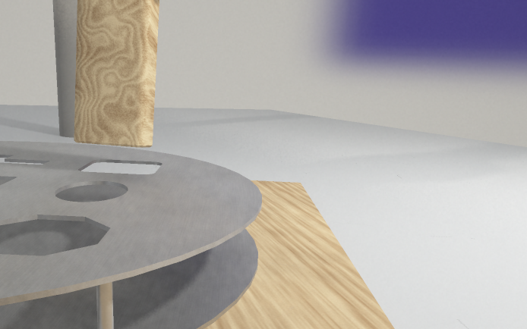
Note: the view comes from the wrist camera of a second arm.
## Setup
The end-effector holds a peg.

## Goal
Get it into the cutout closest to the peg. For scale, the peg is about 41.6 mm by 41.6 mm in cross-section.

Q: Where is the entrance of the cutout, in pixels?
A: (122, 166)
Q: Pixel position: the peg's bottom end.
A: (115, 144)
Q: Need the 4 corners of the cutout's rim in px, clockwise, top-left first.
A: (74, 171), (95, 158), (163, 162), (153, 174)
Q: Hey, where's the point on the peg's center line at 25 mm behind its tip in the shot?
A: (116, 104)
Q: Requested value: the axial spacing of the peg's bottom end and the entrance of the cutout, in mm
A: 14.0 mm
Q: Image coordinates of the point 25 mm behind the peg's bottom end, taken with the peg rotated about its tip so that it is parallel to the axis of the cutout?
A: (114, 104)
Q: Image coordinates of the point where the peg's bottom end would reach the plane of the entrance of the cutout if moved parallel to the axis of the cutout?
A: (115, 166)
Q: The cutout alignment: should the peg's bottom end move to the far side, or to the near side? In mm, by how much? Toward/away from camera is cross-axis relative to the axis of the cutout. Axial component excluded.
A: Hard to tell from this view: somewhere between 7.0 mm to the near side and 8.0 mm to the far side. I'd look again from closer, or from another side.
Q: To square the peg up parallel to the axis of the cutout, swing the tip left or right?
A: right
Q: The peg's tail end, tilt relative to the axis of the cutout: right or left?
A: right
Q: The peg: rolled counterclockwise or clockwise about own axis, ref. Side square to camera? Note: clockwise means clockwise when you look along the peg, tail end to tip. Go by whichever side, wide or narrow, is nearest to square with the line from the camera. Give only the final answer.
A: clockwise
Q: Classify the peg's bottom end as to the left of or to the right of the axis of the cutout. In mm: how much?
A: left, 4.2 mm
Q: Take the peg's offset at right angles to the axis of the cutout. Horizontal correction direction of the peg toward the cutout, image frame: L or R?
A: R
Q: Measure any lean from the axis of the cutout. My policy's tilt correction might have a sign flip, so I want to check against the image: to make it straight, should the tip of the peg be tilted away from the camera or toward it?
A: The tip should be tilted away from the camera.
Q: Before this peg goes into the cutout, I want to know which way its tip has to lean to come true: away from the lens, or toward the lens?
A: Away from the lens
